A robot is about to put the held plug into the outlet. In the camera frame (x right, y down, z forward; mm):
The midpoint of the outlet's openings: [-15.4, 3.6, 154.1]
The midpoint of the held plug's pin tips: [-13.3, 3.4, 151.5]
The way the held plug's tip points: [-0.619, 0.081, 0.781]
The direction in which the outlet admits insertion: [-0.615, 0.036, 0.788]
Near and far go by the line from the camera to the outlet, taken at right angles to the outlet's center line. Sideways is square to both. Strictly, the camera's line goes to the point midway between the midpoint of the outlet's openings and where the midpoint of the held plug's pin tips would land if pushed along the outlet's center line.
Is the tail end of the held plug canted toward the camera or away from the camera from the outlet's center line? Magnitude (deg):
away, 0.4°

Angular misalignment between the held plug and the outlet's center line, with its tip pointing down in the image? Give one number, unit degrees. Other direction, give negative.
+2.6

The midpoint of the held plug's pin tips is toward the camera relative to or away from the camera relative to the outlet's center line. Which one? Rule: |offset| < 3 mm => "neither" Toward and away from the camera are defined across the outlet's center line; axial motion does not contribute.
neither

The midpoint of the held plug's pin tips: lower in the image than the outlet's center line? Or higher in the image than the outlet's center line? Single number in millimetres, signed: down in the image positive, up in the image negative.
-0.1
